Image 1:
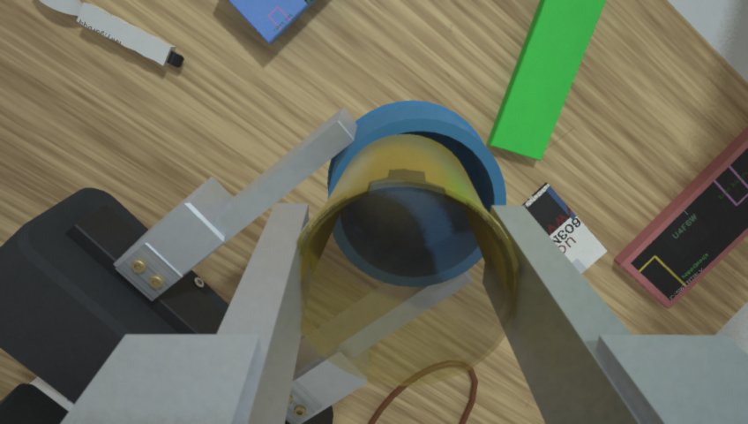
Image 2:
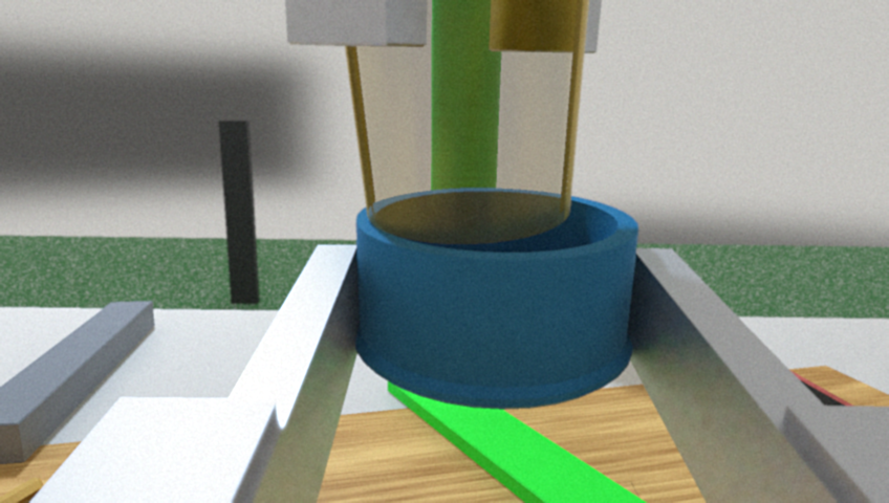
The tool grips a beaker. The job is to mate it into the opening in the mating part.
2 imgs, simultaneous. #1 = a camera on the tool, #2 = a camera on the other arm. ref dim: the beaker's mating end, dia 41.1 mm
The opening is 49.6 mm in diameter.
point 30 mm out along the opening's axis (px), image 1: (429, 248)
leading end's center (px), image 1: (404, 199)

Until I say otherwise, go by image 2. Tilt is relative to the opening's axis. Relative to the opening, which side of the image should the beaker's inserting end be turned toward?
Left

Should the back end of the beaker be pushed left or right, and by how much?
Right, 2°
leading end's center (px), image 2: (467, 207)
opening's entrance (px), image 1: (417, 208)
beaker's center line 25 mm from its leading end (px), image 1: (403, 231)

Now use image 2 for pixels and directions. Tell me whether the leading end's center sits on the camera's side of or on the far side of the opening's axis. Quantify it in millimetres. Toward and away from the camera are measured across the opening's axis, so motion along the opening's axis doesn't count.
1.3 mm to the camera's side

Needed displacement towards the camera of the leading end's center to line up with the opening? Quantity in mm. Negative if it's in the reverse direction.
-1.3
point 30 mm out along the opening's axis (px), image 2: (500, 64)
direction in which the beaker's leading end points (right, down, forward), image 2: [0.04, 0.92, 0.38]
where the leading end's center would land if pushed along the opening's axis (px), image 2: (467, 216)

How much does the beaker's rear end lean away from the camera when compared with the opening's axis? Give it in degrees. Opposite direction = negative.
-5

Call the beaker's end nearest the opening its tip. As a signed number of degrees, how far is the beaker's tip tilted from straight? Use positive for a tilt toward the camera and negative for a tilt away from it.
-5°
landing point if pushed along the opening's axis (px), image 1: (403, 196)
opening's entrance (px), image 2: (494, 215)
